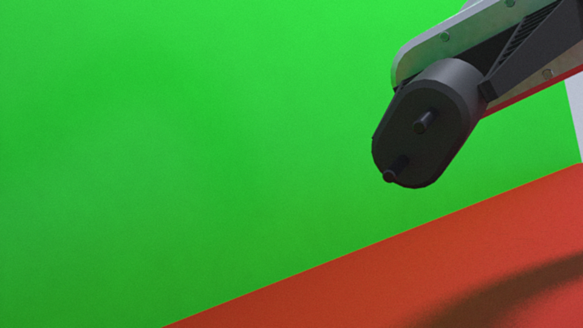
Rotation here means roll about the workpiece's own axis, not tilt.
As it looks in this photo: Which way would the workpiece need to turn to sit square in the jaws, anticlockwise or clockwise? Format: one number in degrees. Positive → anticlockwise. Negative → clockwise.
-31
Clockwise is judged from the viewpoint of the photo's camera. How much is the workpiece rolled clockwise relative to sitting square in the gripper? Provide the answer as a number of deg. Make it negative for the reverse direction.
-31
